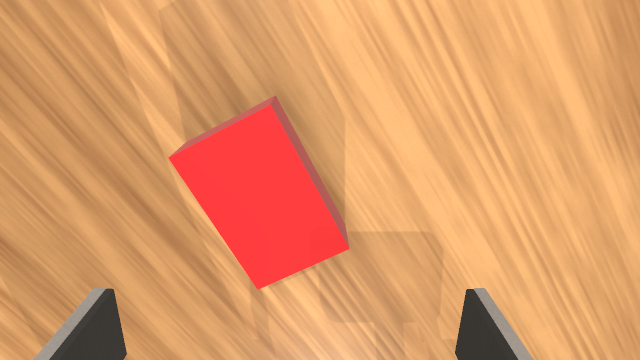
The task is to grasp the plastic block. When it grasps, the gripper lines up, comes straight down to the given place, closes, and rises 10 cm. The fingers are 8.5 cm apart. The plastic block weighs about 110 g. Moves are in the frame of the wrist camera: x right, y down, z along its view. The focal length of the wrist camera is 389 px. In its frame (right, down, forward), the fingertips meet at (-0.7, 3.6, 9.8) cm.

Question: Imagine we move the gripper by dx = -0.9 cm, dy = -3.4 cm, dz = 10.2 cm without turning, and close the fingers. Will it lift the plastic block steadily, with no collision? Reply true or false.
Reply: false

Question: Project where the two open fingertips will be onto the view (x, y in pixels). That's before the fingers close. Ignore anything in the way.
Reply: (205, 181) and (371, 183)

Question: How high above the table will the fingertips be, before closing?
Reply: 1.4 cm

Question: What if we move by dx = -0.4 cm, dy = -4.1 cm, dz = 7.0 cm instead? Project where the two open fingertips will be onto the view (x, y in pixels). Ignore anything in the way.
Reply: (194, 165) and (391, 167)

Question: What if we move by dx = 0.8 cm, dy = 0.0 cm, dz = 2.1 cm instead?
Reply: (182, 296) and (460, 296)
